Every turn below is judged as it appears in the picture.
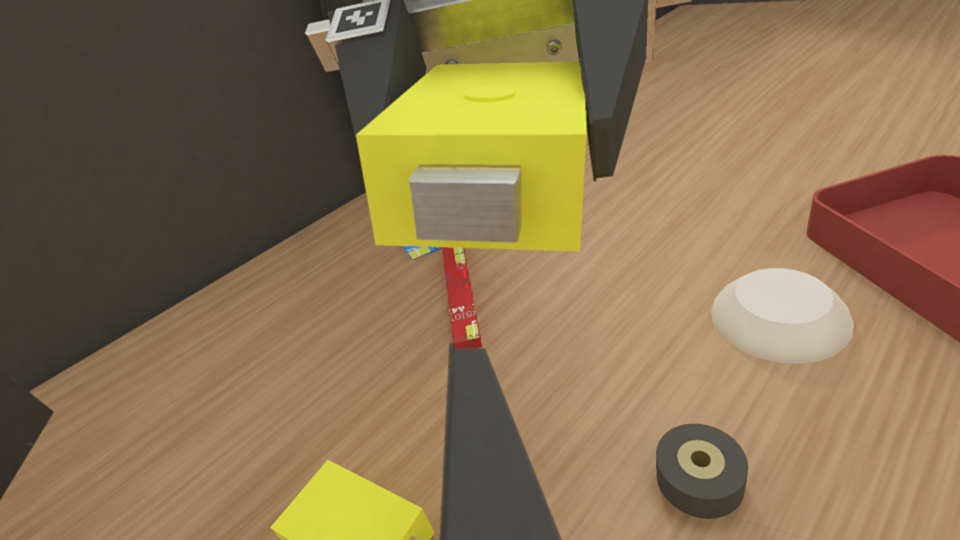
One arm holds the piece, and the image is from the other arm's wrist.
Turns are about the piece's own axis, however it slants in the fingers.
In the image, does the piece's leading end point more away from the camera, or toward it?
toward
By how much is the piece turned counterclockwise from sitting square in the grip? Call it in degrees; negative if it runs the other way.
-8
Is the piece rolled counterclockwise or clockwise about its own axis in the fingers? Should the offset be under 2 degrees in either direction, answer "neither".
clockwise
